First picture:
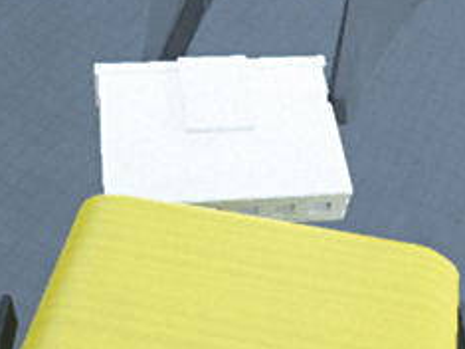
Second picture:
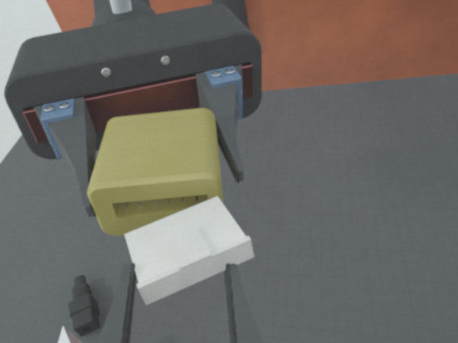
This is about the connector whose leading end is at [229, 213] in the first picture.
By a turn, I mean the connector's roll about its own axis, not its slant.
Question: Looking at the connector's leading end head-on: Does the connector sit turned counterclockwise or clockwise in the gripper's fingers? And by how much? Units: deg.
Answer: clockwise, 15°
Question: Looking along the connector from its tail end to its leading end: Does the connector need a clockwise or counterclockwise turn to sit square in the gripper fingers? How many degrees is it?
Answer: clockwise, 15°
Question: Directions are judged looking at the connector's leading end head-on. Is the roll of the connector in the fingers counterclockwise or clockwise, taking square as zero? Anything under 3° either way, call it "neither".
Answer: clockwise
